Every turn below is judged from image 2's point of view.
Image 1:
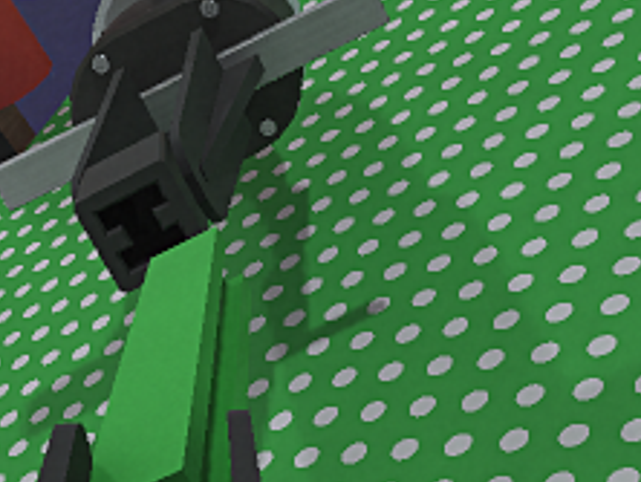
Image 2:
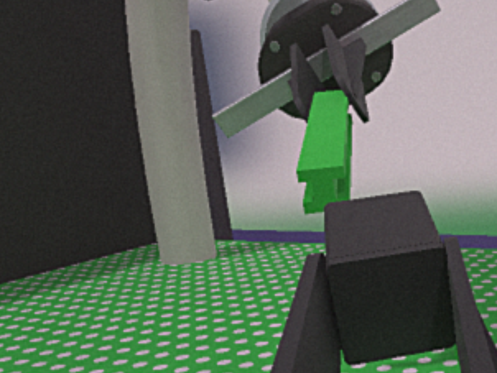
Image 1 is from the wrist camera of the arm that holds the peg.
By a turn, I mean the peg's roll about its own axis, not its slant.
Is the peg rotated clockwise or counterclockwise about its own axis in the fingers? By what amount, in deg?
24 degrees clockwise
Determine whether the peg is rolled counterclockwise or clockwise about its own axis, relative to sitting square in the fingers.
Clockwise
